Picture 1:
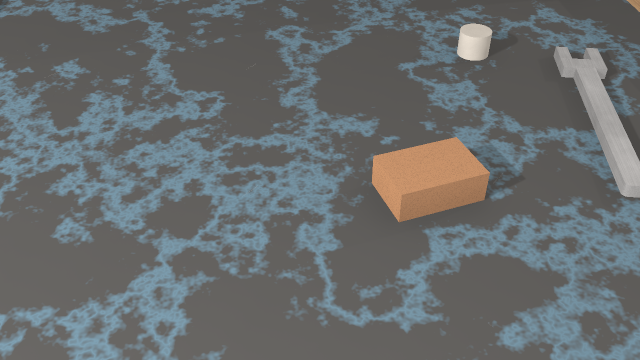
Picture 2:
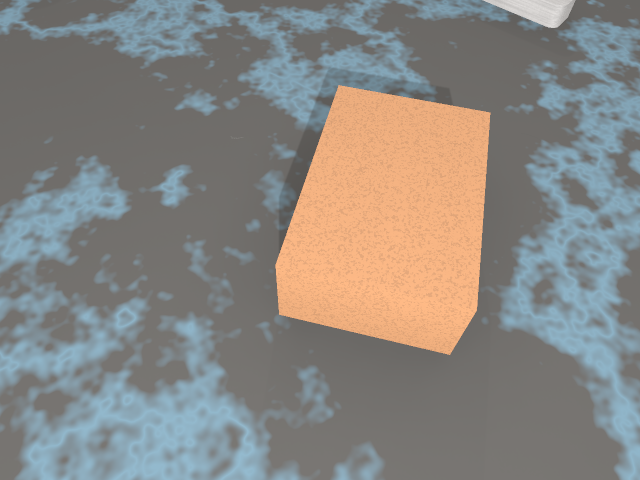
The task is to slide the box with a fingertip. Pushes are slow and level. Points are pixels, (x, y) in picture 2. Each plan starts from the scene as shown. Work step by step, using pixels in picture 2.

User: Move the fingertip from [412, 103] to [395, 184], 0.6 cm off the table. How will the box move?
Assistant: Center of mass: [389, 208]
The line of the push goes through the center of mass.
That leaves almost no lever to turn it.
Answer: It slides along with almost no turn.

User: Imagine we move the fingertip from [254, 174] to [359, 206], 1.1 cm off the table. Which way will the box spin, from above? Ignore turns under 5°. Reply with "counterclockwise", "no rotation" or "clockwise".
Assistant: Center of mass: [389, 208]
Looking along the push, its line passes 0.1 cm left of the center of mass.
That leaves almost no lever to turn it.
Answer: no rotation

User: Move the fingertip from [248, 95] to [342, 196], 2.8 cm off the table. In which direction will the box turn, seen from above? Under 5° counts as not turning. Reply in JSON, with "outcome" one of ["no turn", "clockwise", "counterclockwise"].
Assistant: Center of mass: [389, 208]
Looking along the push, its line passes 1.8 cm right of the center of mass.
Pushing on the right turns it counterclockwise.
Answer: {"outcome": "counterclockwise"}
